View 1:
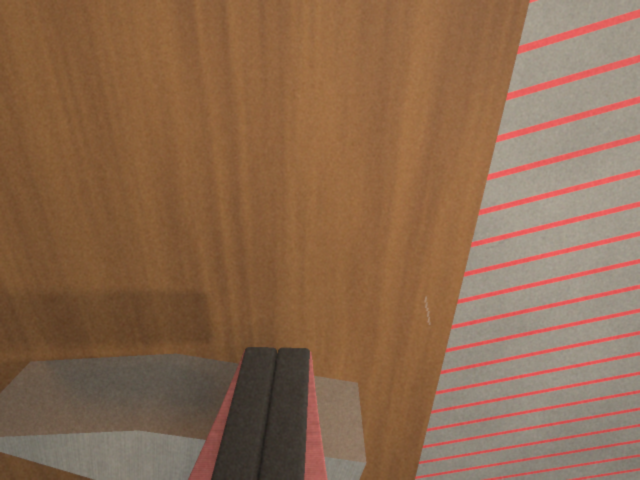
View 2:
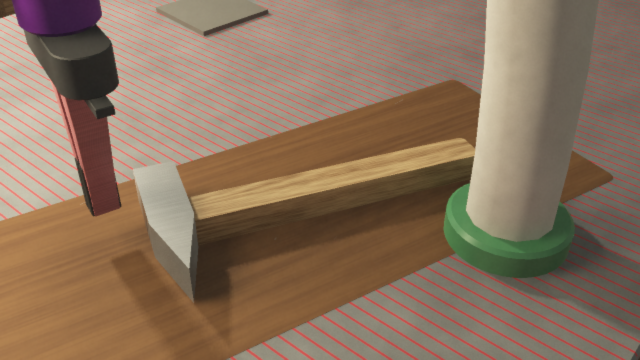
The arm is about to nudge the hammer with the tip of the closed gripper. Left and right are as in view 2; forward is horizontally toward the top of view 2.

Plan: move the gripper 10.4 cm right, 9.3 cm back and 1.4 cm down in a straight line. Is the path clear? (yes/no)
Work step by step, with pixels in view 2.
Path of the gripper's tip: (103, 205) to (240, 322)
Height above the table: 2.7 cm to 1.2 cm
After 3.3 cm, a finger hits the hammer at (149, 223).
Answer: no
